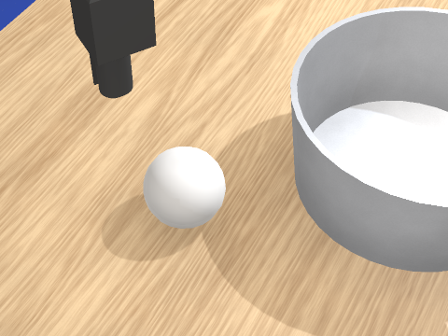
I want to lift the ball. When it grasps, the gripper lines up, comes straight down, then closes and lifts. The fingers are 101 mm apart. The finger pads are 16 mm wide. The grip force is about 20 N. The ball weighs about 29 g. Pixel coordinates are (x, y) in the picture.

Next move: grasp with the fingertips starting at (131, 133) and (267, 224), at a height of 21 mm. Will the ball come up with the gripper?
Yes.
